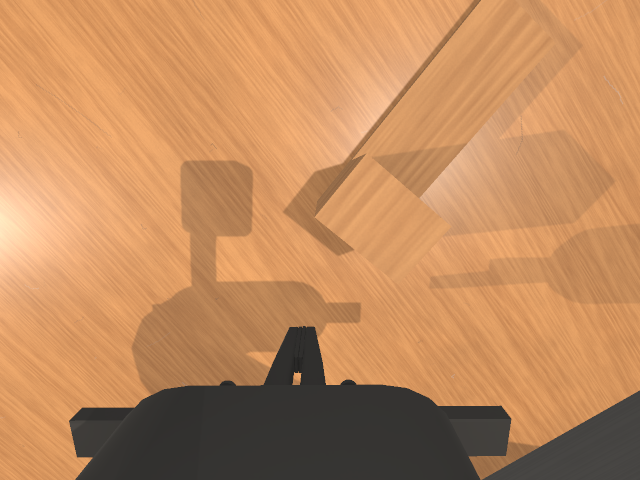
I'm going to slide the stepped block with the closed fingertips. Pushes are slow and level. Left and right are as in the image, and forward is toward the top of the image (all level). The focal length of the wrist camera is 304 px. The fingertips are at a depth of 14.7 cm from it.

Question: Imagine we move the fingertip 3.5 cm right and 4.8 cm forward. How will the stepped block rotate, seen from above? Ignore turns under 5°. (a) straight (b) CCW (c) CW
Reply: a
